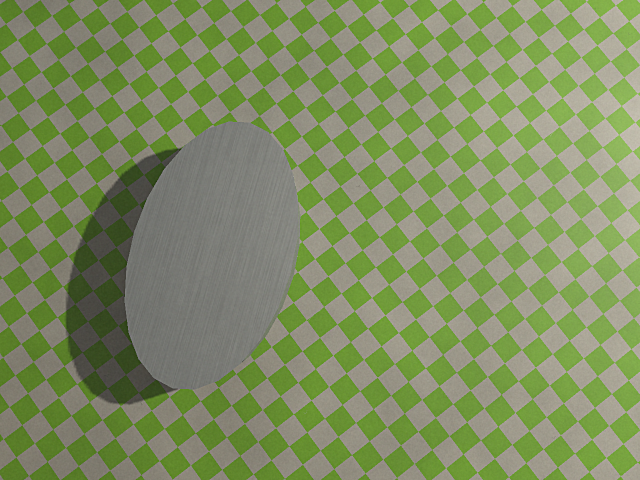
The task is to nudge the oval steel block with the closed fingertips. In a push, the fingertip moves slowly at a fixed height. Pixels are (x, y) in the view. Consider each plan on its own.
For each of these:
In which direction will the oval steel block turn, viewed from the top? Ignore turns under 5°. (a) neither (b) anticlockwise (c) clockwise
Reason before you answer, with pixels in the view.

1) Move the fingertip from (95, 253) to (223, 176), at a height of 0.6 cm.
Center of mass: (218, 255)
Looking along the push, its line passes 4.0 cm left of the center of mass.
Pushing on the left turns it clockwise.
Answer: c

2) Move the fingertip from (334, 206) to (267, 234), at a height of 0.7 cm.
Center of mass: (218, 255)
Looking along the push, its line passes 0.2 cm right of the center of mass.
That leaves almost no lever to turn it.
Answer: a

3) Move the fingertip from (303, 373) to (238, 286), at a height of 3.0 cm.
Center of mass: (218, 255)
The line of the push goes through the center of mass.
That leaves almost no lever to turn it.
Answer: a
